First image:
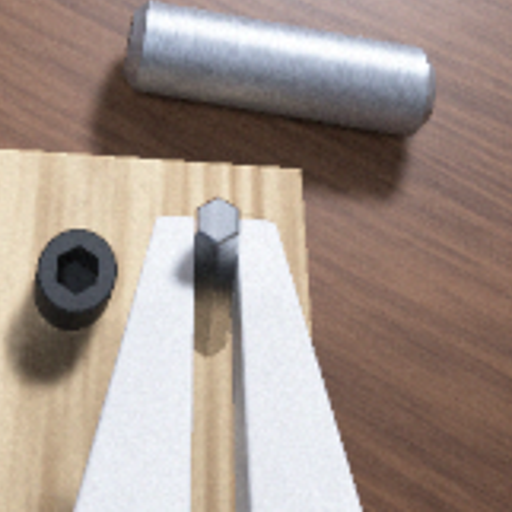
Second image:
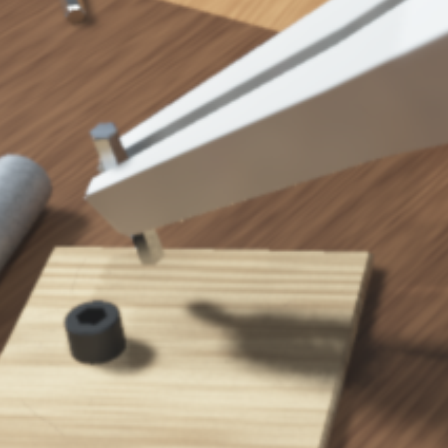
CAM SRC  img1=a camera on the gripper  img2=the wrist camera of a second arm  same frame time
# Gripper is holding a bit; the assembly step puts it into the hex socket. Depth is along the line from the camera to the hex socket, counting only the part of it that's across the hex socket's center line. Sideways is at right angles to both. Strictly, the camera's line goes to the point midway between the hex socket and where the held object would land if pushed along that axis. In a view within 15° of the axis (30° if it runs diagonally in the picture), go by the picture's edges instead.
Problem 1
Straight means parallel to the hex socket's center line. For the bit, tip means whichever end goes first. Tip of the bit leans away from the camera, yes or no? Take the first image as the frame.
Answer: No
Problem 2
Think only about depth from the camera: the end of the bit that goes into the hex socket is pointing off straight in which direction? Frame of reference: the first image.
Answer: Toward the camera
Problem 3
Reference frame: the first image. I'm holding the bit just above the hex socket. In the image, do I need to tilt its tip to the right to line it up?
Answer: No
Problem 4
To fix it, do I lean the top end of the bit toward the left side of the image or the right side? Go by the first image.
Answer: Right side
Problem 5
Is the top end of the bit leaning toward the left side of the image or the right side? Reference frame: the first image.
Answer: Left side
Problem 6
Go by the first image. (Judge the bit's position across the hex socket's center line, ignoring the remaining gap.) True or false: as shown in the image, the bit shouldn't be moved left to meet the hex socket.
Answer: False
